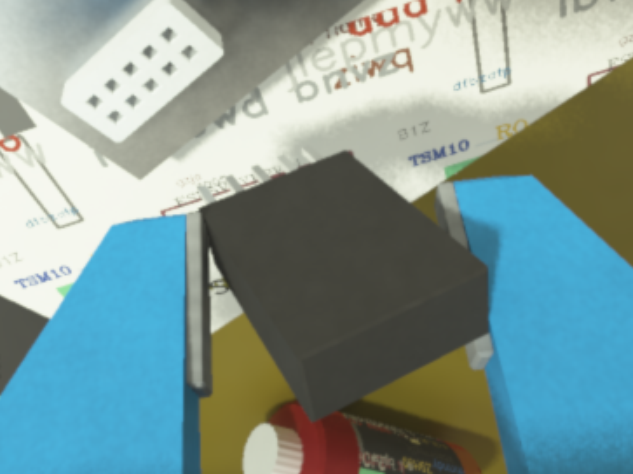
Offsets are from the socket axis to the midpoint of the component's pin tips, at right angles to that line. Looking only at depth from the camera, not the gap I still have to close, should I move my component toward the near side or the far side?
Toward the near side.
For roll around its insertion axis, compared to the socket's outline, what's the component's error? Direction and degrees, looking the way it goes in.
Clockwise 33.3°
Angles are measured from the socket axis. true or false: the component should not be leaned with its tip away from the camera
true
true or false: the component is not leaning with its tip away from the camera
false
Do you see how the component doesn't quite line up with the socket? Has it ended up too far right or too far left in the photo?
It's ended up too far right.
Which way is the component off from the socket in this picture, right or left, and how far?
Right, 13.7 mm
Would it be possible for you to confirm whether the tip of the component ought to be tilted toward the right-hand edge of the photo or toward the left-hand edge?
It ought to be tilted toward the right-hand edge.
